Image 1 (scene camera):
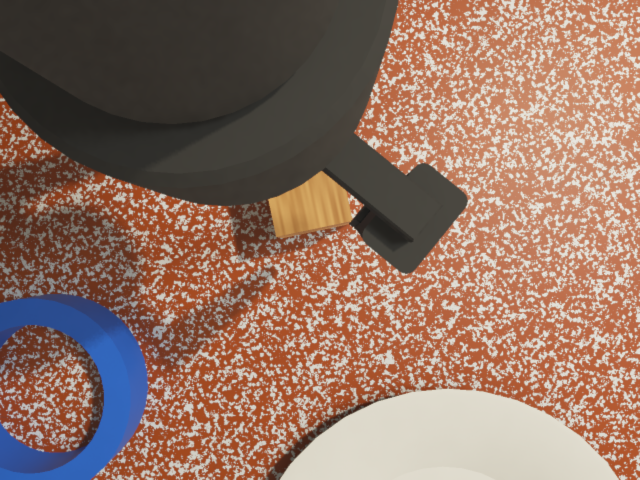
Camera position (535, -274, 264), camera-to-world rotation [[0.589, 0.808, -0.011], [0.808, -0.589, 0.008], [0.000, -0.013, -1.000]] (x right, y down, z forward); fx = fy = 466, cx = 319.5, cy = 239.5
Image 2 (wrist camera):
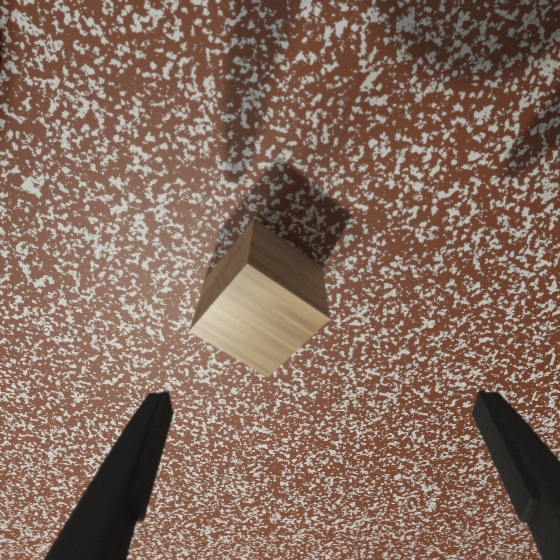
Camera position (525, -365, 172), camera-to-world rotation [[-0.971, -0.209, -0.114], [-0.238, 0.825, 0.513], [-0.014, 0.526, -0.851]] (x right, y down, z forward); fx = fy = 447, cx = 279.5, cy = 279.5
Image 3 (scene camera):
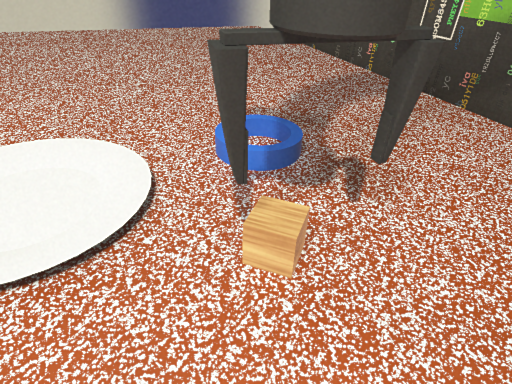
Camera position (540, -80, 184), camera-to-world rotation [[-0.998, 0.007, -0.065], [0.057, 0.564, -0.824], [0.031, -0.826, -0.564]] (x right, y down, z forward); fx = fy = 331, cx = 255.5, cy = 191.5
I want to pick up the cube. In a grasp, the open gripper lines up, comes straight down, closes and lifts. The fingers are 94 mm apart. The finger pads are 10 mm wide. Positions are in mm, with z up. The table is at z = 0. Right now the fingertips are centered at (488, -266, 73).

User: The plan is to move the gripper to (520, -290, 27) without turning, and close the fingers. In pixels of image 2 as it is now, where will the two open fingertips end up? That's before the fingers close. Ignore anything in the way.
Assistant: (121, 244) and (379, 241)

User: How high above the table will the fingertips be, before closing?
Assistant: 27 mm

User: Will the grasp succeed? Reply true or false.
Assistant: false
